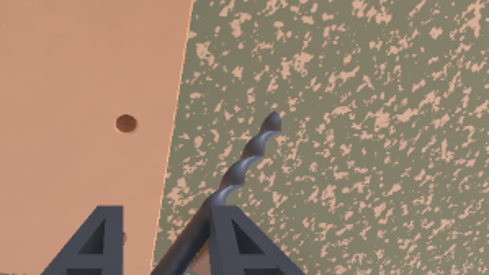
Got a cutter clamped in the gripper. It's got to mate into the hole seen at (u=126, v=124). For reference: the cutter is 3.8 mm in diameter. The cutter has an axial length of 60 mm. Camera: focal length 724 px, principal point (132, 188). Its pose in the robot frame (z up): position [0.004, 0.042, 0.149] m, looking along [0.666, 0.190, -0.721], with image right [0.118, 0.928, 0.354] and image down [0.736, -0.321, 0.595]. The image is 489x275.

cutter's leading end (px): (276, 120)
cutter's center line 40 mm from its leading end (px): (189, 243)
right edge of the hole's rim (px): (136, 123)
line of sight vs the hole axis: 32°
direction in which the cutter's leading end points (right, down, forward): [0.46, -0.52, 0.72]
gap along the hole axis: 5.3 mm
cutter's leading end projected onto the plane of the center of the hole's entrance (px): (272, 105)
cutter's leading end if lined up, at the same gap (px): (126, 139)
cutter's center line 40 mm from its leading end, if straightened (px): (321, 270)
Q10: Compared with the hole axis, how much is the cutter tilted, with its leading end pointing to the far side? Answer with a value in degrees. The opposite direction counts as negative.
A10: 7
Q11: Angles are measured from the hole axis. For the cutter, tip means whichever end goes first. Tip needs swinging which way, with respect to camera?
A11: Toward the camera.
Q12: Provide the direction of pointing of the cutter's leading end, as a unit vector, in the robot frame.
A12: [0.15, 0.73, -0.66]
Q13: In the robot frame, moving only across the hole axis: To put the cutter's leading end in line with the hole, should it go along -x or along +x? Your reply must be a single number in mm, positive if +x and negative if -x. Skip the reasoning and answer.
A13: 1.0
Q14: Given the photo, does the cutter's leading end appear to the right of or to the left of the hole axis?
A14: right
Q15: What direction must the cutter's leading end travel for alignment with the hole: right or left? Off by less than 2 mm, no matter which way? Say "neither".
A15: left
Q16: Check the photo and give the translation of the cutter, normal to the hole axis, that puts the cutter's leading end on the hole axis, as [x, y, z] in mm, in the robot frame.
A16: [1.0, -26.6, -9.8]
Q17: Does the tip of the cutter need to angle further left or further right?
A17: Further left
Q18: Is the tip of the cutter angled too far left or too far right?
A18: Too far right
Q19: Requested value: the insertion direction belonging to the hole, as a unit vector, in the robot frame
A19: [0.08, 0.35, -0.93]
